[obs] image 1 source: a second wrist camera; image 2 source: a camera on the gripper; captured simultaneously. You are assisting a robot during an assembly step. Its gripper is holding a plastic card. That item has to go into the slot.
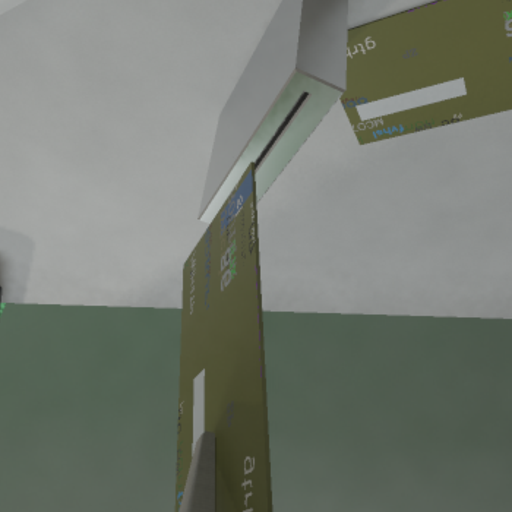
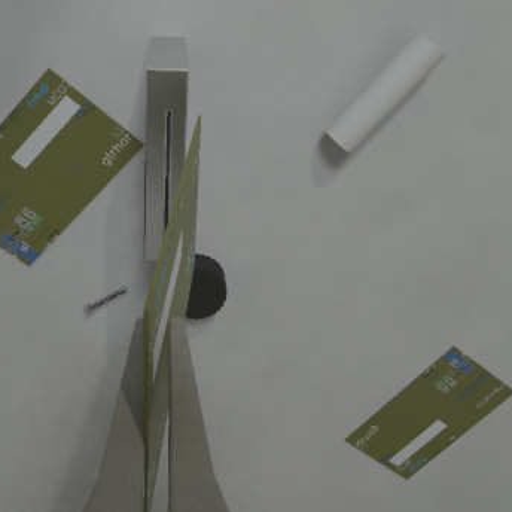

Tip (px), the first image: (214, 219)
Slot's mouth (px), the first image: (263, 156)
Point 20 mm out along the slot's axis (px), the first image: (256, 209)
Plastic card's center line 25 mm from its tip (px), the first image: (214, 299)
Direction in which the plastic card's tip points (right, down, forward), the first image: [-0.05, -0.84, 0.53]
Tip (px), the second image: (196, 193)
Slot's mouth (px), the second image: (167, 183)
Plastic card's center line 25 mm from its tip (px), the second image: (187, 237)
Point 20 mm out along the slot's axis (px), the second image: (167, 210)
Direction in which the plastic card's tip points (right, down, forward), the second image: [0.09, -0.36, 0.93]
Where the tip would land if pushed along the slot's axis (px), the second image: (193, 164)
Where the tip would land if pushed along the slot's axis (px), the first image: (225, 160)

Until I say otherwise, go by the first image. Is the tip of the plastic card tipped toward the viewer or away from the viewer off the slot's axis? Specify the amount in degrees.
1° toward

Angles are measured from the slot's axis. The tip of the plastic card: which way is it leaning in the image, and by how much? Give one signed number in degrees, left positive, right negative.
9°

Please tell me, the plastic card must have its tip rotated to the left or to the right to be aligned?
To the right.

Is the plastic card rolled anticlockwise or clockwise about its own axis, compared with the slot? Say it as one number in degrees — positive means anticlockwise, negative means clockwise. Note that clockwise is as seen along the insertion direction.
0

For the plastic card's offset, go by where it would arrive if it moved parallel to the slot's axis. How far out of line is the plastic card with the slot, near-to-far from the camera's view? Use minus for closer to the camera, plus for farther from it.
+4.7 mm

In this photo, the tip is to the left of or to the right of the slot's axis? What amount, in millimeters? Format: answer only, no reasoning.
11.1 mm left
